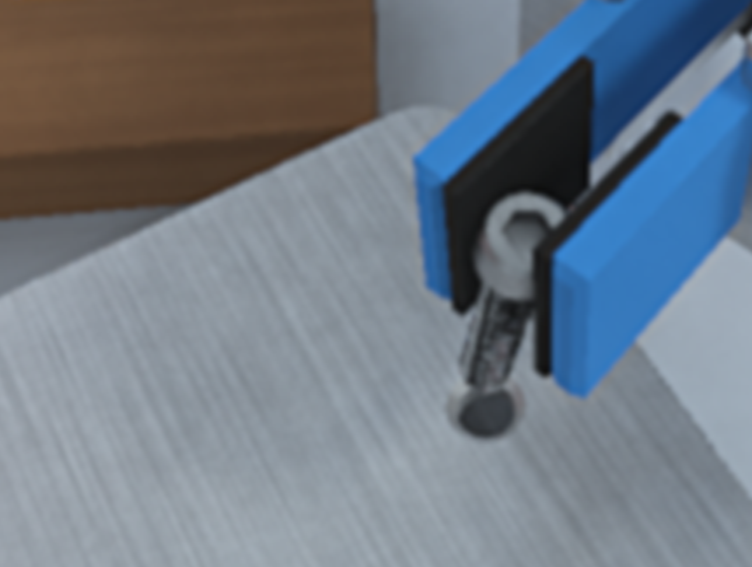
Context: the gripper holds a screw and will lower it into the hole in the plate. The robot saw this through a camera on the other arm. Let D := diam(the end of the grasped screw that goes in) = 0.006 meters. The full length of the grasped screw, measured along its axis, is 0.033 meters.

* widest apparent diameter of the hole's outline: 60 px
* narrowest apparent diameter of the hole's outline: 55 px
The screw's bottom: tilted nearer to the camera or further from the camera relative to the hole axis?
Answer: further
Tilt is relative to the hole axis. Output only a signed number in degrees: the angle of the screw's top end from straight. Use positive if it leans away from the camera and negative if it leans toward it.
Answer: -7
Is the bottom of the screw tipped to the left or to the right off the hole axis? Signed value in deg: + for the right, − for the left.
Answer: -9
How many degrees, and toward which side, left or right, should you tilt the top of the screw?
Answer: 9 degrees, left
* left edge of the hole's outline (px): (456, 408)
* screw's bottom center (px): (484, 368)
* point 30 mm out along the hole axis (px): (478, 271)
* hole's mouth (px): (486, 405)
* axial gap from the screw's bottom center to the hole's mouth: 13.9 mm
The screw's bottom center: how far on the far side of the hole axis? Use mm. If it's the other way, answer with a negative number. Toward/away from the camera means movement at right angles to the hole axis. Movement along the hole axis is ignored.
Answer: -2.7
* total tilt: 11°
